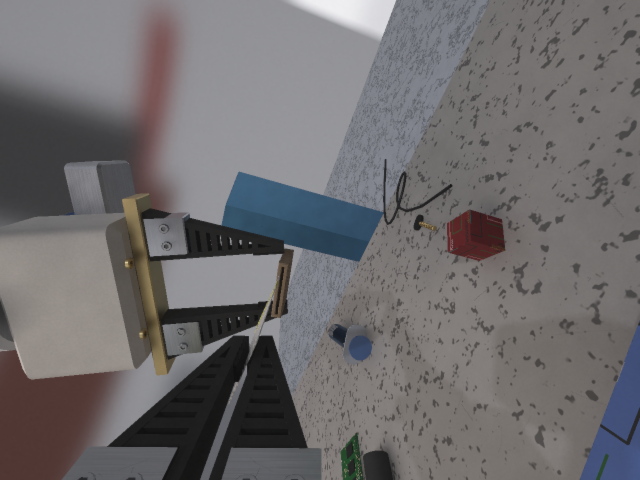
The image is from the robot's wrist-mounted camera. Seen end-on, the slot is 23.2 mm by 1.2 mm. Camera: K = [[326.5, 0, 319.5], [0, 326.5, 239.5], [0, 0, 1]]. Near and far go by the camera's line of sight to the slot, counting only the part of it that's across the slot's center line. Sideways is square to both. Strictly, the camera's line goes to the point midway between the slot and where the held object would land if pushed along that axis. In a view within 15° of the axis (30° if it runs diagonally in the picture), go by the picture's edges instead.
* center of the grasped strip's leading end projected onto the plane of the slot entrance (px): (272, 290)
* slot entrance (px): (279, 291)
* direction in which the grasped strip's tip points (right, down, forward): [0.01, -0.26, 0.97]
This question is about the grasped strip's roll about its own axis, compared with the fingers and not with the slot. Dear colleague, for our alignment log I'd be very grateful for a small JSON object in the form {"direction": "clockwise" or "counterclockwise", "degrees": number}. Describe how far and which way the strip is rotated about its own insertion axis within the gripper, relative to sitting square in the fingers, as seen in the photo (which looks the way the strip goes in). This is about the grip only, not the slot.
{"direction": "clockwise", "degrees": 24.2}
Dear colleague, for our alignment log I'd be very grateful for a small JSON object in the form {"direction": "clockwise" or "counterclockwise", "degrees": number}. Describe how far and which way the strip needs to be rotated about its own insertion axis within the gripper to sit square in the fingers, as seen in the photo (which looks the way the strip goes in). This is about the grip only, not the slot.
{"direction": "counterclockwise", "degrees": 24.2}
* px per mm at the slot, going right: 2.2
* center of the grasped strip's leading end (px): (269, 299)
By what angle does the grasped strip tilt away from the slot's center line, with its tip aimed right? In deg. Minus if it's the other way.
-1.0
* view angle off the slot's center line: 25.0°
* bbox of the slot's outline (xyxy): [274, 267, 284, 314]
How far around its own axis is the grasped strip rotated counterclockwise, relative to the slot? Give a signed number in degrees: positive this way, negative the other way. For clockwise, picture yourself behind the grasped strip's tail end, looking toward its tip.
-14.9
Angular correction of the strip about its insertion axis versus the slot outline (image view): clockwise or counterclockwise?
counterclockwise
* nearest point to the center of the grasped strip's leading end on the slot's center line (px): (276, 300)
